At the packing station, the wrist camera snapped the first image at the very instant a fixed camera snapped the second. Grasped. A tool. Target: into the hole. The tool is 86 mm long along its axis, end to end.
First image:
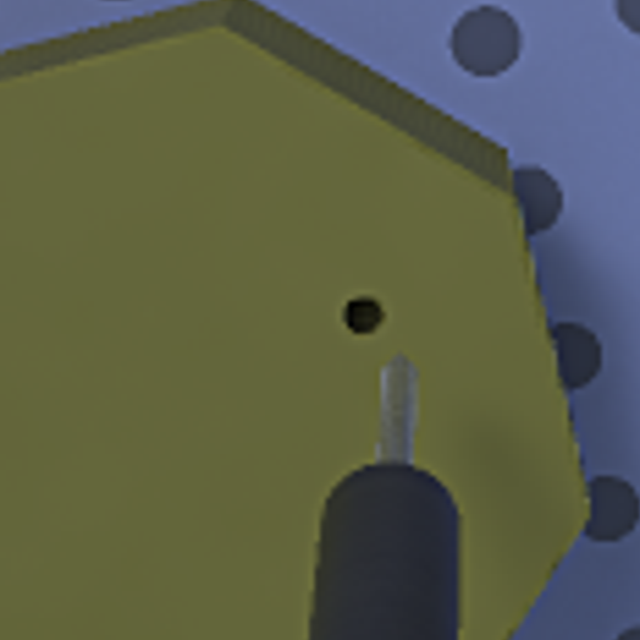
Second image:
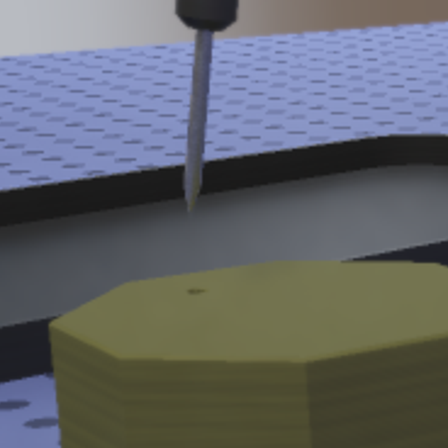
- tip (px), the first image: (401, 355)
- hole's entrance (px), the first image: (363, 316)
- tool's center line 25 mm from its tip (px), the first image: (393, 482)
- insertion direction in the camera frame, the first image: [-0.05, -0.30, 0.95]
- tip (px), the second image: (190, 210)
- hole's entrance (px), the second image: (197, 290)
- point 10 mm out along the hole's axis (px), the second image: (193, 232)
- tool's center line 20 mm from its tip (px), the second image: (199, 92)
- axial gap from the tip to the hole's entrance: 13.0 mm
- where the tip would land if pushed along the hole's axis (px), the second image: (196, 286)
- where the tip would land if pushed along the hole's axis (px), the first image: (402, 320)

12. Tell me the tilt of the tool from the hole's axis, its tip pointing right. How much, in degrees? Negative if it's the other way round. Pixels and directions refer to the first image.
1.1

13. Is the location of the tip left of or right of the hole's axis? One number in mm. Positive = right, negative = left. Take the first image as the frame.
3.2

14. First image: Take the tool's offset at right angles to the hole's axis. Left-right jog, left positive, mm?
3.2 mm

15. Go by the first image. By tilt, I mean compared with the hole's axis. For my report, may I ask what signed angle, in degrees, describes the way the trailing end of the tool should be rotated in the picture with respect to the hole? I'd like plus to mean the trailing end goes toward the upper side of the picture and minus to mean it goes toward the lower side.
+8.6°

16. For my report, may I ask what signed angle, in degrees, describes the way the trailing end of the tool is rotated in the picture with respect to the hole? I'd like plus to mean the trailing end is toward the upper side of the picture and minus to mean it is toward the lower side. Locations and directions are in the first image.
-8.6°
